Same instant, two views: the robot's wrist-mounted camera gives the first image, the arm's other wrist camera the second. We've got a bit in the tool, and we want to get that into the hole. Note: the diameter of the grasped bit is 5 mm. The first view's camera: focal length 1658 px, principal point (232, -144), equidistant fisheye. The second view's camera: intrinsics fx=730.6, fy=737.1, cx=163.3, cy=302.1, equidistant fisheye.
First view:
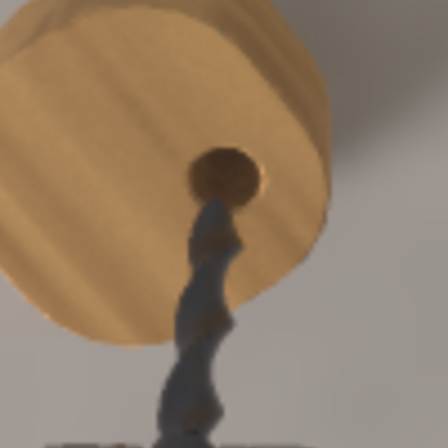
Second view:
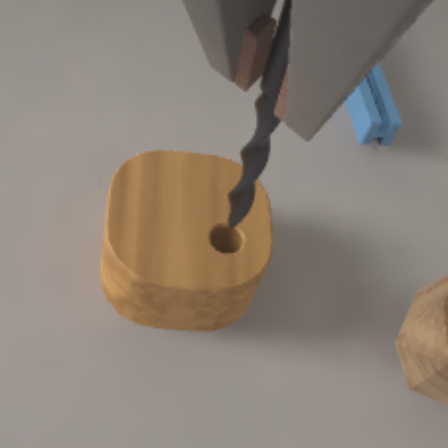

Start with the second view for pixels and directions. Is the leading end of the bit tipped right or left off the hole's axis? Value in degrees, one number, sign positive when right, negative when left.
1
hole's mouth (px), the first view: (225, 180)
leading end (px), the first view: (220, 219)
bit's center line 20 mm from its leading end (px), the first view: (202, 342)
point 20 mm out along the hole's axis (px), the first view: (212, 288)
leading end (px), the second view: (234, 217)
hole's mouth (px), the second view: (226, 238)
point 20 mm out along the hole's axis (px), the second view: (249, 177)
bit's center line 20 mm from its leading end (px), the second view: (255, 151)
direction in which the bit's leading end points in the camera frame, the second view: [-0.10, 0.46, 0.88]
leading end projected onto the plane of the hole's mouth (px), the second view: (226, 238)
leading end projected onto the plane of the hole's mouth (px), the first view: (225, 182)
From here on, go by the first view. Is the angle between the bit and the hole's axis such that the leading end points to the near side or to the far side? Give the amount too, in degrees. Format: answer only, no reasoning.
near side, 1 deg
